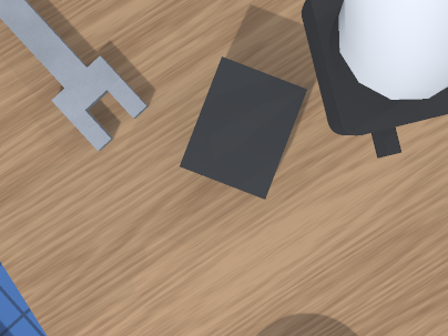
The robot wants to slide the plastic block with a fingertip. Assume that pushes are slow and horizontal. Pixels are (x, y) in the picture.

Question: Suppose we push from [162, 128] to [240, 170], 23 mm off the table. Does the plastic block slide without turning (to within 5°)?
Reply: No
